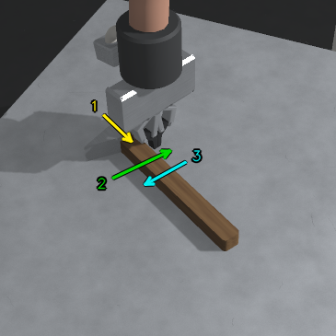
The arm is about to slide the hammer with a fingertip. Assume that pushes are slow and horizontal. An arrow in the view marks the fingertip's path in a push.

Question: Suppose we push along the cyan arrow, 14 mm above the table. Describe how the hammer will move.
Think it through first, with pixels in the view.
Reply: The push goes from (185, 162) to (145, 184).
In the view, it goes mostly left.
The center of mass is at (130, 140).
The push's line passes below the center of mass.
Pushing left, below the center of mass, turns it clockwise.
Answer: It slides, and turns clockwise by about 30° (seen from above).
